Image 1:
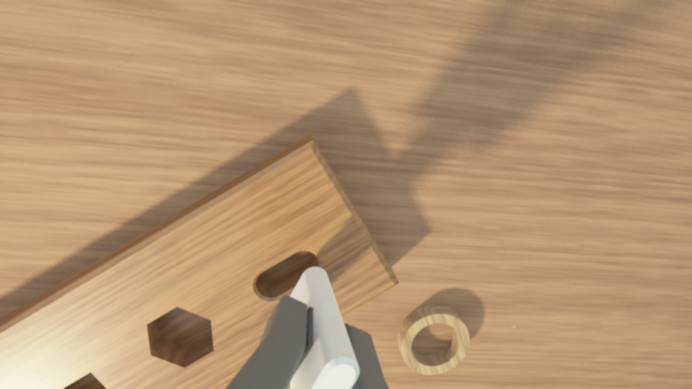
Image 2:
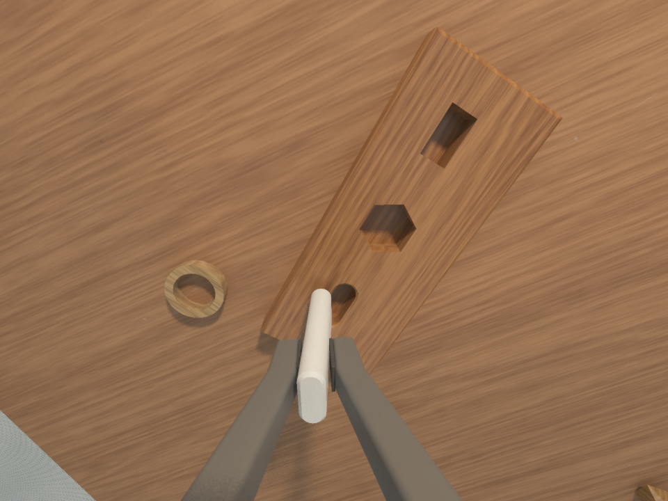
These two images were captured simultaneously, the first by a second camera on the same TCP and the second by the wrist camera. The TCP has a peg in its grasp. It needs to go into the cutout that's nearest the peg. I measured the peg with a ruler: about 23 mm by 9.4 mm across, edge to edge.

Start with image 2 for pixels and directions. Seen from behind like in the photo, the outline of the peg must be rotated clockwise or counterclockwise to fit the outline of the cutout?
clockwise
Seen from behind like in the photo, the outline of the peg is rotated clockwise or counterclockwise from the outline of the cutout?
counterclockwise
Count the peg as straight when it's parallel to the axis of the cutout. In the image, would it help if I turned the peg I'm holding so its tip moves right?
No
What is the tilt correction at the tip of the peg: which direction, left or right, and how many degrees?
Left, 3°
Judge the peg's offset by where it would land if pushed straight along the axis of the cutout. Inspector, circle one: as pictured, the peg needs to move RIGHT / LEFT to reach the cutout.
Right
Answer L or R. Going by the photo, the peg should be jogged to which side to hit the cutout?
R
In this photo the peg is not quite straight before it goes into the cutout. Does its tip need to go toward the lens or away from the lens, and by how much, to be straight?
Away from the lens, 3°
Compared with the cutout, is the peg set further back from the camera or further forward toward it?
Further forward
